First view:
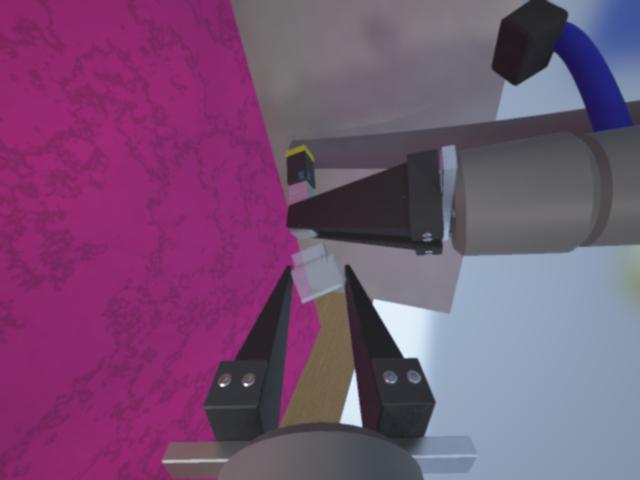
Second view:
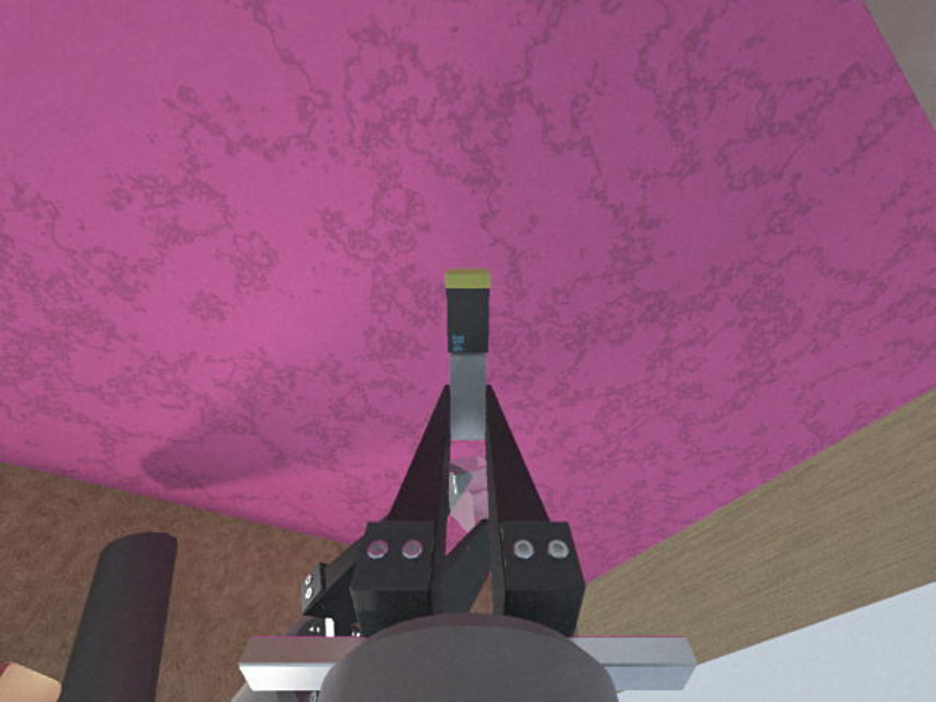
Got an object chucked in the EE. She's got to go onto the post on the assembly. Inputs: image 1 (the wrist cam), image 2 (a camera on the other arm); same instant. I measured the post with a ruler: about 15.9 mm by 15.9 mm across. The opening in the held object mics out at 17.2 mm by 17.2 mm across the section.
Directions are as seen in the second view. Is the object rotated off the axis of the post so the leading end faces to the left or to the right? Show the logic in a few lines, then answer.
Leading end at (468, 462)
30 mm back along its center line: (474, 522)
If it were straight, that would be at (468, 511)
The difference has a component of 5.3 px to the right
At about 1.96 px/mm, that's 5.3 / 1.96 = 2.7 mm
Its rear end leans asin(2.7 / 30) = 5° that way, so its leading end points to the left
So: left
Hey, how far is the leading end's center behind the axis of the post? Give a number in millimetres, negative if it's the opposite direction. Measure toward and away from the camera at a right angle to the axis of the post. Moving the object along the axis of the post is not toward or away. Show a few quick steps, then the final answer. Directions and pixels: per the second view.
The second view: leading end at (468, 462), post at (468, 432)
The first view: leading end at (308, 254), post at (304, 235)
Let g be the gap along the axis, d the offset away from the second view's camera, and s the offset to the right in the second view
s ≈ 0.4 mm
In the second view it looks 14.5 mm out along the axis: 0.86 g - 0.51 d = 14.5
In the first view it looks 1.8 mm across the axis (right is positive): -0.9 d + 0.43 s = 1.8
Solving: g = 15.8 mm, d = -1.8 mm
So: -1.8
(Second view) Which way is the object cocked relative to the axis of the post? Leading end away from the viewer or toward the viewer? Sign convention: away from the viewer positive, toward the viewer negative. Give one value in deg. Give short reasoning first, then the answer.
Leading end at (468, 462)
30 mm back along its center line: (474, 522)
If it were straight, that would be at (468, 511)
The difference has a component of 13.8 px toward the viewer
At about 1.46 px/mm, that's 13.8 / 1.46 = 9.5 mm
Its rear end leans asin(9.5 / 30) = 18° that way, so its leading end points away from the viewer
So: 18
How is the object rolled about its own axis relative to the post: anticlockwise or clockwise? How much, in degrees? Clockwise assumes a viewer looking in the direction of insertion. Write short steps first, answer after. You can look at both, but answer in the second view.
Across its leading end, its midline runs from (445, 467) to (490, 457)
Matched to the post, that would run from (444, 464) to (493, 460)
So it's rolled about 24° clockwise
So: clockwise, 24 degrees
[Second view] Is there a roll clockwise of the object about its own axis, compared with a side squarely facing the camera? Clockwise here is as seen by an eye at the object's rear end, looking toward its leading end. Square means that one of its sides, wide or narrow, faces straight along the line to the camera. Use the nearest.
yes
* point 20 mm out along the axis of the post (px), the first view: (305, 260)
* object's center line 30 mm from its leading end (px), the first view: (324, 291)
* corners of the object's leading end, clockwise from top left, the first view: (290, 255), (323, 242), (323, 254), (294, 266)
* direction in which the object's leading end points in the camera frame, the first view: [-0.39, -0.84, 0.38]
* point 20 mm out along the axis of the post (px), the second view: (468, 467)
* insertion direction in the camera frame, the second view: [0.00, -0.95, -0.32]
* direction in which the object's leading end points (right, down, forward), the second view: [-0.09, -1.00, 0.00]
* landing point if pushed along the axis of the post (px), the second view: (468, 434)
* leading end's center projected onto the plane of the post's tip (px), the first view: (306, 235)
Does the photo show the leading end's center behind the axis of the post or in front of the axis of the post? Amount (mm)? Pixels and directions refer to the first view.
in front, 0.4 mm
